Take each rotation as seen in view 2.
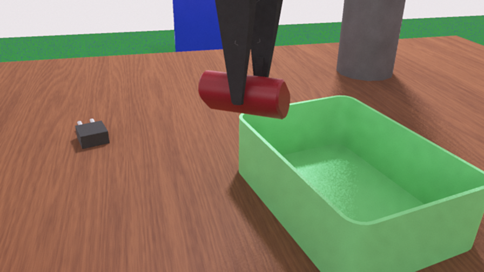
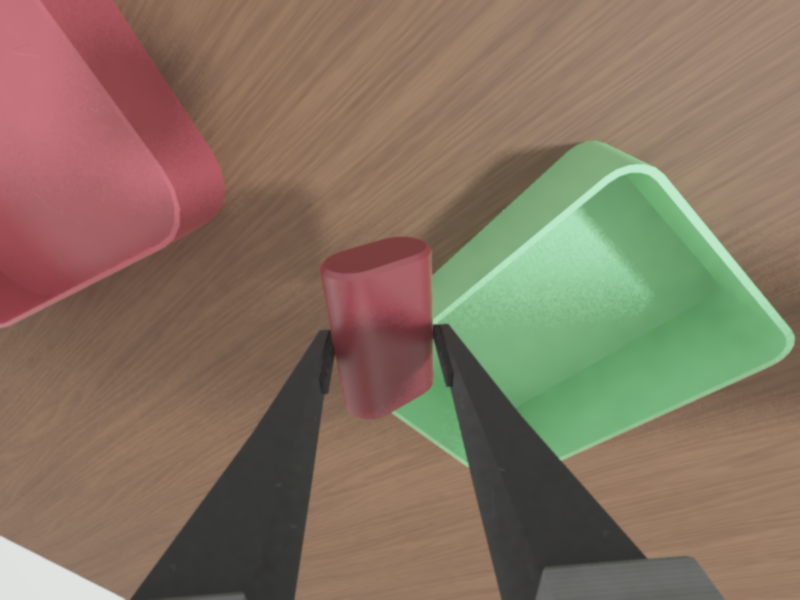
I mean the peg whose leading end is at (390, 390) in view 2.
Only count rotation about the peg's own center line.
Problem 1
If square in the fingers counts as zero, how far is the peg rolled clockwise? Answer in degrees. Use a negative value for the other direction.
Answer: -31

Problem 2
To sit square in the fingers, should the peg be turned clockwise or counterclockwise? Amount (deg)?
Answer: 31° clockwise
